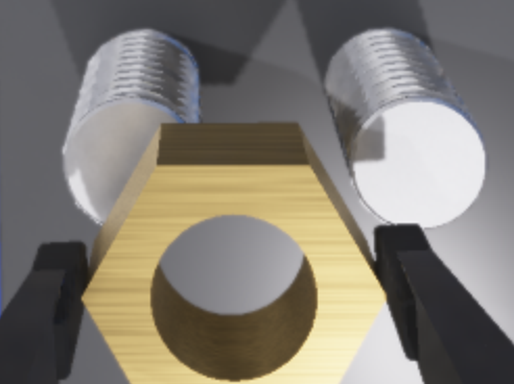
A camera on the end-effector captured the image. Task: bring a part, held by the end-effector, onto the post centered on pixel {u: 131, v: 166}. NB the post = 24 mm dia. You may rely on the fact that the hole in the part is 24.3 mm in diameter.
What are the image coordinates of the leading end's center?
[230, 240]
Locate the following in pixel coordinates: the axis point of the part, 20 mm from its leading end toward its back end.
[233, 296]
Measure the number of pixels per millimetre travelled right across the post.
6.0
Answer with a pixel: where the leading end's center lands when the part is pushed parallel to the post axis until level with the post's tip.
[229, 224]
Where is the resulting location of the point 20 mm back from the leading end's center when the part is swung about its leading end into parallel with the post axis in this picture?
[233, 306]
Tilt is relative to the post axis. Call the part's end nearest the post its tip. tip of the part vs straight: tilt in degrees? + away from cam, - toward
+4.1°
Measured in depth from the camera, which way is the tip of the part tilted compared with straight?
Away from the camera
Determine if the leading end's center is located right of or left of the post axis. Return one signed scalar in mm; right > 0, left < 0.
16.7
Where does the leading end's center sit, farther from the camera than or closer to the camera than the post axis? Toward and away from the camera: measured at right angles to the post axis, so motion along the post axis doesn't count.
Farther
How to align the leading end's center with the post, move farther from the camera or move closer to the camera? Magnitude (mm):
Closer, 9.3 mm
